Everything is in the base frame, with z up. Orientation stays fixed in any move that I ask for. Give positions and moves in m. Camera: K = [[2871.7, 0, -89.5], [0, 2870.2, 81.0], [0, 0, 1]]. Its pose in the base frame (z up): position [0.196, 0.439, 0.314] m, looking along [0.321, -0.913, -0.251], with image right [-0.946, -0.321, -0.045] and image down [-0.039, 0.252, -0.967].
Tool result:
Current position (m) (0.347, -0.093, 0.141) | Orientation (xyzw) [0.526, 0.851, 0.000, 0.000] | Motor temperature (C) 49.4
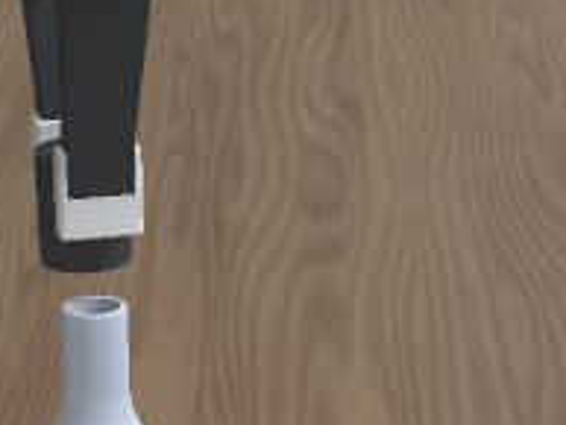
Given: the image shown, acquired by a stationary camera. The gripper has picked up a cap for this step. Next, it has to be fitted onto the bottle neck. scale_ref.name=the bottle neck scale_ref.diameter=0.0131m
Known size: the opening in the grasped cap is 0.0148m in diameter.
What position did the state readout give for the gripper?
(0.347, -0.093, 0.141)
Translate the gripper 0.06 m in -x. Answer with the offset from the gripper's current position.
(-0.060, 0.000, 0.000)
